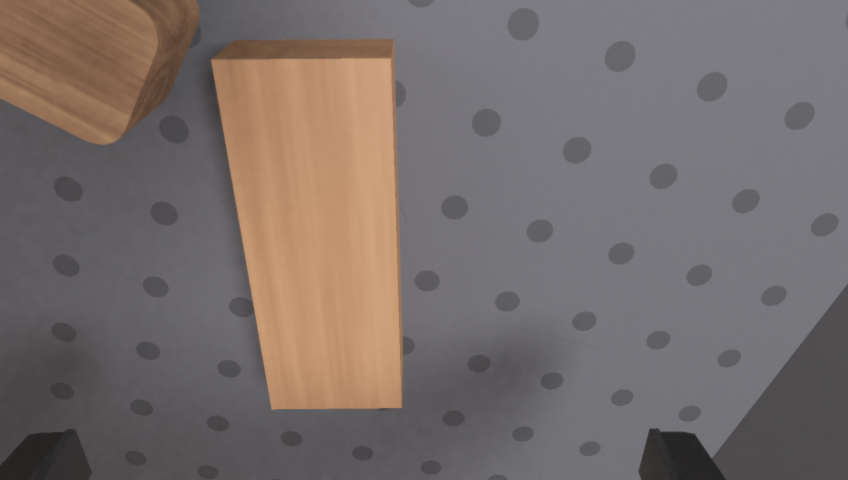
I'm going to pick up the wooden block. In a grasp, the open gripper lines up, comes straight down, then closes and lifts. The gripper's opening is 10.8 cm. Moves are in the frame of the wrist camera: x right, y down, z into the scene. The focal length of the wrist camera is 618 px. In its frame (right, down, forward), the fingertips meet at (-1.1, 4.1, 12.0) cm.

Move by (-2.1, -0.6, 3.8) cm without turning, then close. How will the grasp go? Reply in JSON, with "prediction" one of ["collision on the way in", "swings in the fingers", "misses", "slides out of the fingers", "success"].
{"prediction": "success"}

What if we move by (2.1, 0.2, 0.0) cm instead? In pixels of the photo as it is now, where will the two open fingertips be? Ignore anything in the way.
(195, 461) and (751, 459)

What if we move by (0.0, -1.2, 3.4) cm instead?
(160, 356) and (594, 356)
